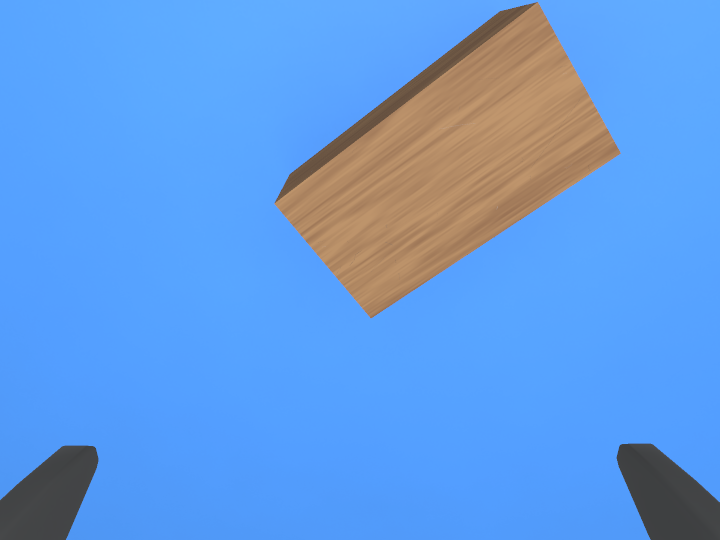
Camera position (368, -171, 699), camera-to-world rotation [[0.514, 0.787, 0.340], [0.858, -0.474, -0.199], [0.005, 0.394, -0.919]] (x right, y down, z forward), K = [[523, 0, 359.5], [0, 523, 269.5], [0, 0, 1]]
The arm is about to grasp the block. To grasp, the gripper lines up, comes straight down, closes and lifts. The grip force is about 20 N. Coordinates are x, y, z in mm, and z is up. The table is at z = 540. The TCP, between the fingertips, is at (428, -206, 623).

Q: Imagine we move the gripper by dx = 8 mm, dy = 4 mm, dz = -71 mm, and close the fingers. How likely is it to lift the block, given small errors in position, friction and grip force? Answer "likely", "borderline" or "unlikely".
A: unlikely

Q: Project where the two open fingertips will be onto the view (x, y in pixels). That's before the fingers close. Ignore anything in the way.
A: (227, 305) and (535, 304)

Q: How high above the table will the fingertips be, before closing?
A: 13 mm

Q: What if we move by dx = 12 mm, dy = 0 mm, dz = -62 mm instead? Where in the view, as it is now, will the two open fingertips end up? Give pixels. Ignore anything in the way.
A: (217, 333) and (538, 332)

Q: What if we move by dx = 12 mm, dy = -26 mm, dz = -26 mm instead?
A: (97, 452) and (485, 451)

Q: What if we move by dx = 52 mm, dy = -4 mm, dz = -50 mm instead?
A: (275, 455) and (589, 454)
